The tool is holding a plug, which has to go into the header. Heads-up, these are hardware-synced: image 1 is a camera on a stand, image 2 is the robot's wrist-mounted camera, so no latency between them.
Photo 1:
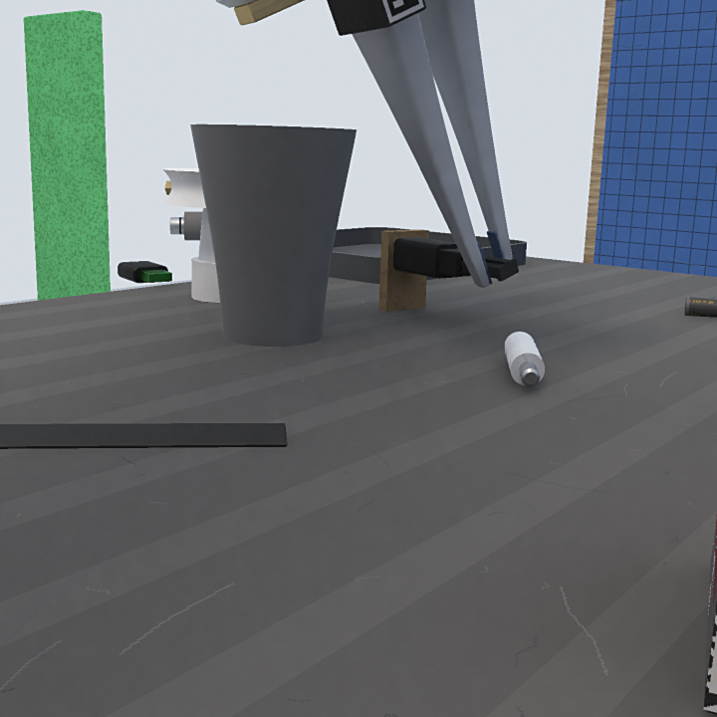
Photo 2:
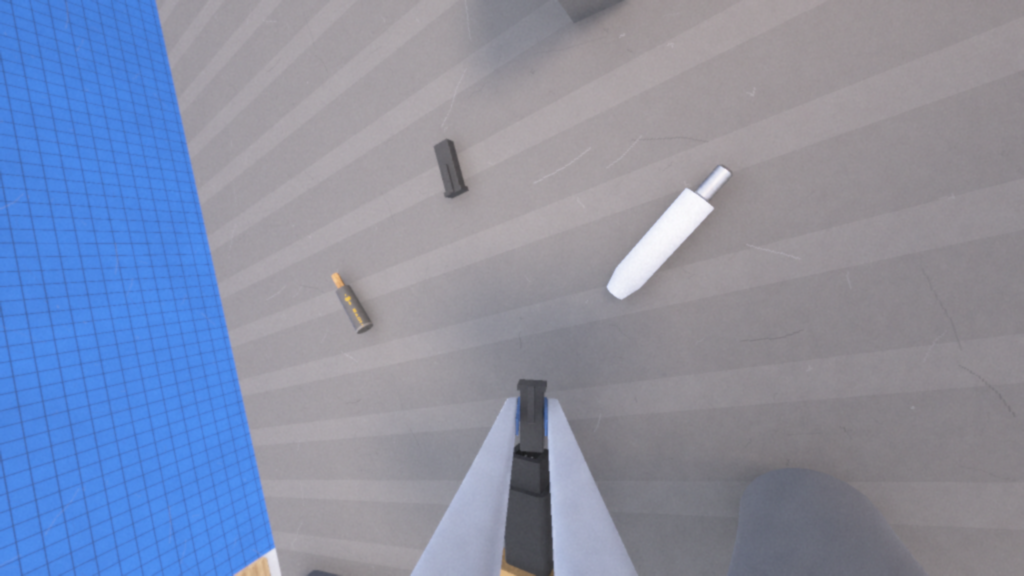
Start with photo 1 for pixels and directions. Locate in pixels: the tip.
[468, 263]
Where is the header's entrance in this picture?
[468, 263]
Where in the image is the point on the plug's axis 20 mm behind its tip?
[502, 269]
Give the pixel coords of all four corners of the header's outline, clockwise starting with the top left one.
[460, 257], [476, 256], [475, 270], [460, 271]
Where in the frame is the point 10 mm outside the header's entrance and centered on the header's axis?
[485, 266]
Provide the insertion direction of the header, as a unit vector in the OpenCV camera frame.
[-0.60, -0.20, 0.77]
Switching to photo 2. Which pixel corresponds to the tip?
[532, 448]
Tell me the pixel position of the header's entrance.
[528, 452]
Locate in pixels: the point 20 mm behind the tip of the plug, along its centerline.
[532, 392]
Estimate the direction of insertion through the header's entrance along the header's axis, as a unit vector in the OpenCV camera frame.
[0.04, 1.00, 0.06]
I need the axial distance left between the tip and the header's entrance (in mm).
2.1 mm
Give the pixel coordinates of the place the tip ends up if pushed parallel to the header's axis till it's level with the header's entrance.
[532, 454]
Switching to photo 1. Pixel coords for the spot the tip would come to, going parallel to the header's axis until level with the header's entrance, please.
[465, 263]
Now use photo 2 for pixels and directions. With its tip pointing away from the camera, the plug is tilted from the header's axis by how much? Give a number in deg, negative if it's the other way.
2
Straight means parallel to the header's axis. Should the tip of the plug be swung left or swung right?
It should be swung right.
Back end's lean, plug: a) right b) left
a
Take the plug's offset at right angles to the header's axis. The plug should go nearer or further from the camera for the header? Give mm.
Further, 1.1 mm.
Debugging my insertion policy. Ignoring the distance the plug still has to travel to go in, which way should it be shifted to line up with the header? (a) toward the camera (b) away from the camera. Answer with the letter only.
b
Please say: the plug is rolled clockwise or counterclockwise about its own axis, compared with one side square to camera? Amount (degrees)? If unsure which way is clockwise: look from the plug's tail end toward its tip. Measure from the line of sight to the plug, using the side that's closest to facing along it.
clockwise, 7°
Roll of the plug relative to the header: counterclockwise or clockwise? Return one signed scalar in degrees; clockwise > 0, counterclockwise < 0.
-19
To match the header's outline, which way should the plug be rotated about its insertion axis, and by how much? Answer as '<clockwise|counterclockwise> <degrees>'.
clockwise 19
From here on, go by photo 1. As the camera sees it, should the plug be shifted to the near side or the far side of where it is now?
the far side
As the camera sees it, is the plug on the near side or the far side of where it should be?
the near side
